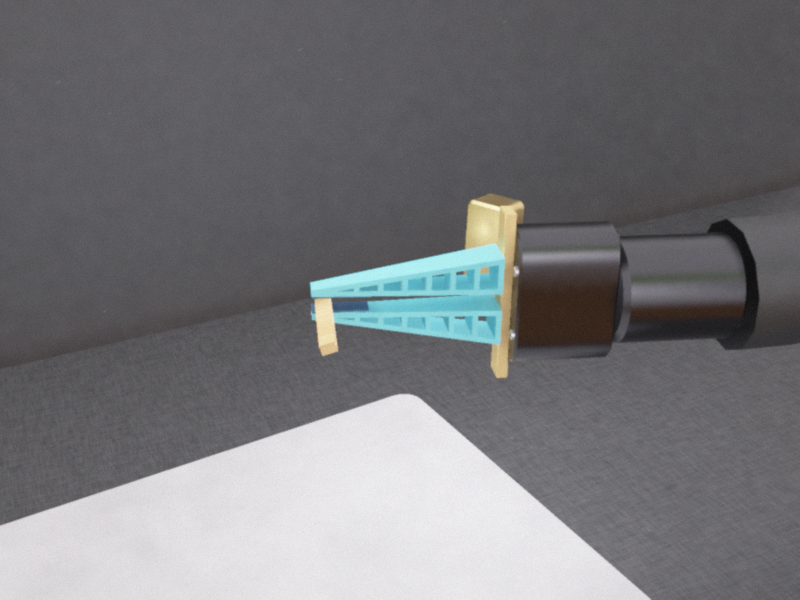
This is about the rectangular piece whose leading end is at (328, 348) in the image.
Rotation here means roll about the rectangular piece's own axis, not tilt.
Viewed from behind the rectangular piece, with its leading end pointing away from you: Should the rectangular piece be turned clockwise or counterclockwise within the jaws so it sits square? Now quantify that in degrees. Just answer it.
counterclockwise, 15°
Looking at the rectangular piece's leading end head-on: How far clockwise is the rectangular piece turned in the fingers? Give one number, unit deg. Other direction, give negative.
-15
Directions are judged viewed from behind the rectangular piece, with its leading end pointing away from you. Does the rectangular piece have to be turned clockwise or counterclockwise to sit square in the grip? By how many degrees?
counterclockwise, 15°
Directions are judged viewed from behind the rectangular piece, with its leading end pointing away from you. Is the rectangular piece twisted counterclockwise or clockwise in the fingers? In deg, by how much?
clockwise, 15°
